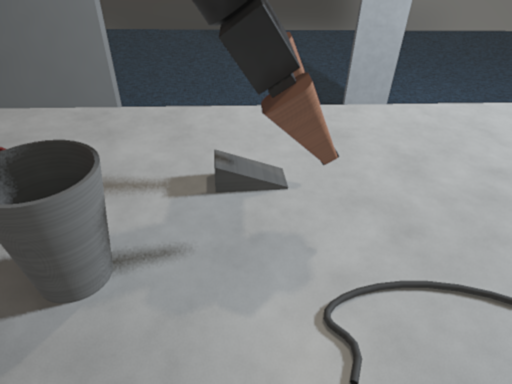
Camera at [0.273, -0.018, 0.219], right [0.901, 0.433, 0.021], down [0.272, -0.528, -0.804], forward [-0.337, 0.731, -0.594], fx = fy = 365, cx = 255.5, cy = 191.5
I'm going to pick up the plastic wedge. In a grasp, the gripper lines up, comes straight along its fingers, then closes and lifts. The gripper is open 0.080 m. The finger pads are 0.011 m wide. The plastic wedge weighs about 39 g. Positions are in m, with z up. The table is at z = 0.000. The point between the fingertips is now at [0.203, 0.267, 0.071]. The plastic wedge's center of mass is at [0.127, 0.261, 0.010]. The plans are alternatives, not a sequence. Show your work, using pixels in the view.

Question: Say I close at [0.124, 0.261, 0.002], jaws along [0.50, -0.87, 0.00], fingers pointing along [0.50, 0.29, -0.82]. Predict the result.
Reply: Open fingertips: [237, 159] and [240, 203]
Their height above the table: 0.002 m
Way in: a finger hits the table at [234, 208].
Answer: A finger hits the table on the way in.

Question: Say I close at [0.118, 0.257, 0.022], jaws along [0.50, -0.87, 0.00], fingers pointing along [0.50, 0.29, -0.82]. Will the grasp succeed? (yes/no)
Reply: Open fingertips: [230, 144] and [231, 186]
Their height above the table: 0.022 m
Way in: clear.
The fingers overlap it by 0.012 m from their tips.
Width at the pads: 0.034 m
Once gripped, the pads press on it head-on.
Weight: about 39 g
Center of mass: [241, 173]
The pads can hold that.
Answer: yes

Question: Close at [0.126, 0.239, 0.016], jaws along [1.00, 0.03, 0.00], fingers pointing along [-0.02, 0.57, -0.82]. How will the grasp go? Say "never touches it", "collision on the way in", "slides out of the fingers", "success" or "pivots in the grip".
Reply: Open fingertips: [194, 169] and [267, 189]
Their height above the table: 0.016 m
Way in: clear.
The fingers overlap it by 0.015 m from their tips.
They meet a corner or a slope.
That's too steep for friction to hold.
Answer: slides out of the fingers

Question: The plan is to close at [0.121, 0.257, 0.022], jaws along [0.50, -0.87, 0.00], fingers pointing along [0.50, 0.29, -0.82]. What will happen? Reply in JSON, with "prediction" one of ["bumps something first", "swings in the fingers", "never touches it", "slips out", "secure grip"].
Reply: Open fingertips: [233, 144] and [235, 186]
Their height above the table: 0.022 m
Way in: clear.
The fingers overlap it by 0.009 m from their tips.
Width at the pads: 0.035 m
Once gripped, the pads press on it head-on.
Weight: about 39 g
Center of mass: [241, 173]
The pads can hold that.
Answer: {"prediction": "secure grip"}

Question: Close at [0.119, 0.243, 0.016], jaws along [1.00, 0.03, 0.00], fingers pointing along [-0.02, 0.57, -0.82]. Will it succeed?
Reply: Open fingertips: [191, 165] and [262, 184]
Their height above the table: 0.016 m
Way in: clear.
The fingers overlap it by 0.017 m from their tips.
They meet a corner or a slope.
That's too steep for friction to hold.
Answer: No.
